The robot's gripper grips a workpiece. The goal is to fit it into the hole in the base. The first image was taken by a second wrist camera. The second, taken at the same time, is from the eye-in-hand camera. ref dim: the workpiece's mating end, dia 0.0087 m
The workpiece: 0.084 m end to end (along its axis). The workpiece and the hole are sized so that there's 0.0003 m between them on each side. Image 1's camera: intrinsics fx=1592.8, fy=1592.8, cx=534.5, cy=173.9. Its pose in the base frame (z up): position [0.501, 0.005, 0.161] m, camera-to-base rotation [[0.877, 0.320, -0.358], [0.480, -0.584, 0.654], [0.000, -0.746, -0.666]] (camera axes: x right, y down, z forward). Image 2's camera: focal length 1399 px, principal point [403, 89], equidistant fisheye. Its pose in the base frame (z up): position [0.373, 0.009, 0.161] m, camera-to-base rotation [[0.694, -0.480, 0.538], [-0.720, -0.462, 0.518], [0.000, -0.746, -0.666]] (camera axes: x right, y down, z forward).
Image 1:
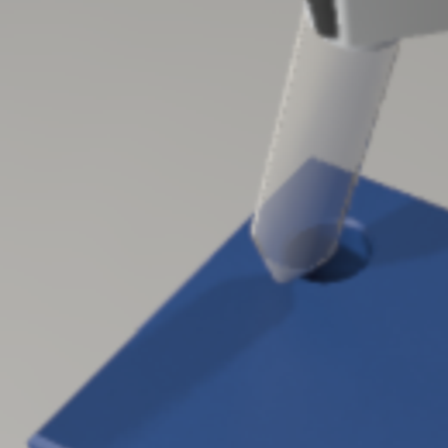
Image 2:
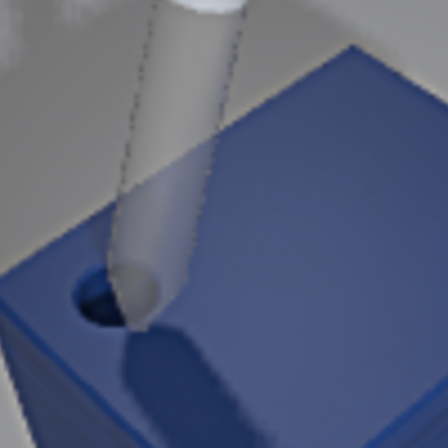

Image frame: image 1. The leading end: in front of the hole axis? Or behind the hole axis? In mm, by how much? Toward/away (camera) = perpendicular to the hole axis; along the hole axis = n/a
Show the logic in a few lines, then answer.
Image 1: leading end at [283, 274], hole at [328, 249]
Image 2: leading end at [136, 326], hole at [117, 292]
Let g be the gap along the axis, d the offset away from image 1's camera, and s the offset to the right in image 1
s ≈ -5.0 mm
In image 1 it looks -2.0 mm out along the axis: 0.72 g + 0.69 d + 0.01 s = -2.0
In image 2 it looks 1.2 mm across the axis (right is positive): -0.93 d + 0.37 s = 1.2
Solving: g = 0.4 mm, d = -3.3 mm
Final answer: In front, 3.3 mm
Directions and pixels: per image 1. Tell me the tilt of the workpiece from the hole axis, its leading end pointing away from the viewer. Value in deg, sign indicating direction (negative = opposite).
14
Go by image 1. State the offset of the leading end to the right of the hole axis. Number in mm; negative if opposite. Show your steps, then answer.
Leading end at [283, 274], hole at [328, 249]
Gap along the axis ≈ 0.5 mm
Pushed straight in, it lands at [284, 277]
Its miss has a component of 47.8 px to the left
Scale that way ≈ 9.55 px/mm
Offset = 47.8 / 9.55 = 5.0 mm
Final answer: -5.0
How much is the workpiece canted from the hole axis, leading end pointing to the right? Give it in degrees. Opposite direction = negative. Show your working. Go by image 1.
Leading end at [283, 274]
30 mm back along its center line: [333, 96]
If it were straight, that would be at [249, 45]
The difference has a component of 75.8 px to the right
At about 11.08 px/mm, that's 75.8 / 11.08 = 6.8 mm
Its rear end leans asin(6.8 / 30) = 13° that way, so its leading end points to the left
Final answer: -13
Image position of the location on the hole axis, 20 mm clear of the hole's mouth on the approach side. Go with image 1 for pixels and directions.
[310, 104]
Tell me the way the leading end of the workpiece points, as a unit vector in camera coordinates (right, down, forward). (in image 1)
[-0.27, 0.58, 0.77]
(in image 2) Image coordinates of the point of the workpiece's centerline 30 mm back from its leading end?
[181, 94]
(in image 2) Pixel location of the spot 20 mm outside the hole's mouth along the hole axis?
[88, 166]
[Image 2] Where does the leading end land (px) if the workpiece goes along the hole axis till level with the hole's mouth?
[137, 328]
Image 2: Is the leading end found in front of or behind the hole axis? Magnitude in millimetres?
In front, 5.9 mm
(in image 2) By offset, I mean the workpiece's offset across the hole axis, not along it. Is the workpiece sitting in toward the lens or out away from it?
in
